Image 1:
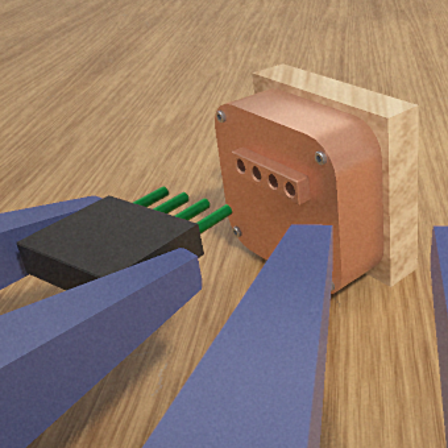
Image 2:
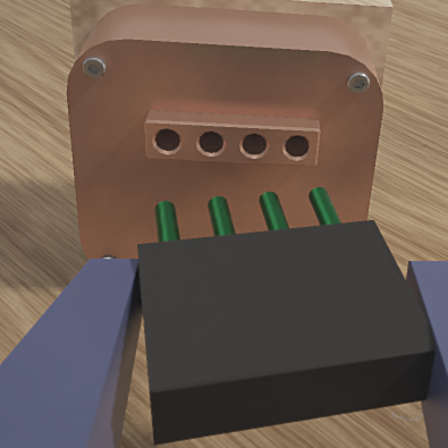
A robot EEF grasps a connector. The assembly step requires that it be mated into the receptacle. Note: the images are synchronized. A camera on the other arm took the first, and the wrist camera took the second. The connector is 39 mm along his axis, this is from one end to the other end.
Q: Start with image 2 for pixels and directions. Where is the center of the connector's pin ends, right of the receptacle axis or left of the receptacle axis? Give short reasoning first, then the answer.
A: Leading end at (243, 202), receptacle at (232, 144)
Gap along the axis ≈ 24.8 mm
Pushed straight in, it lands at (247, 127)
Its miss has a component of 13.1 px right
Scale that way ≈ 5.44 px/mm
Offset = 13.1 / 5.44 = 2.4 mm
Final answer: right
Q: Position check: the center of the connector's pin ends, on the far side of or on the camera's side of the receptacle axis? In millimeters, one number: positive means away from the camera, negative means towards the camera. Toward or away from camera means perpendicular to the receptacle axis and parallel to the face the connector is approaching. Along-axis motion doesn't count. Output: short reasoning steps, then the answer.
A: Image 2: leading end at (243, 202), receptacle at (232, 144)
Image 1: leading end at (195, 200), receptacle at (263, 177)
Let g be the gap along the axis, d the offset away from image 2's camera, and s the offset to the right in image 2
s ≈ 2.4 mm
In image 2 it looks 8.8 mm out along the axis: 0.49 g + 0.87 d - 0.02 s = 8.8
In image 1 it looks 19.2 mm out along the axis: 0.86 g + 0.28 d - 0.43 s = 19.2
Solving: g = 24.8 mm, d = -3.8 mm
Final answer: -3.8
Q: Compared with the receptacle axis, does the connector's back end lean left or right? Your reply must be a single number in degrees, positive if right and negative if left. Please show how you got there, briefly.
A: Leading end at (243, 202)
30 mm back along its center line: (283, 337)
If it were straight, that would be at (236, 337)
The difference has a component of 46.5 px right
At about 8.17 px/mm, that's 46.5 / 8.17 = 5.7 mm
Its back end leans asin(5.7 / 30) = 11° that way, so its leading end points left
Final answer: 11
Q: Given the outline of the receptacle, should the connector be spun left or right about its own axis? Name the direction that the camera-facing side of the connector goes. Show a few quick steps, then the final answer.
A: Across its leading end, its midline runs from (155, 210) to (326, 194)
Matched to the receptacle, that would run from (155, 207) to (326, 196)
So it's rolled about 2° left
Final answer: right
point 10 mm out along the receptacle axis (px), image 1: (236, 189)
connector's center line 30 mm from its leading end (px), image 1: (100, 255)
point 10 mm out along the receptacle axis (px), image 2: (230, 172)
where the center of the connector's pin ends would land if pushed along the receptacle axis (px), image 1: (267, 168)
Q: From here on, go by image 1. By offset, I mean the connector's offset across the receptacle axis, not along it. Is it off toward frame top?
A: Yes
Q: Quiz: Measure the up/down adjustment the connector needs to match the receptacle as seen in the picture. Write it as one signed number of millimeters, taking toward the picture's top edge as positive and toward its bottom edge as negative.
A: -1.9 mm
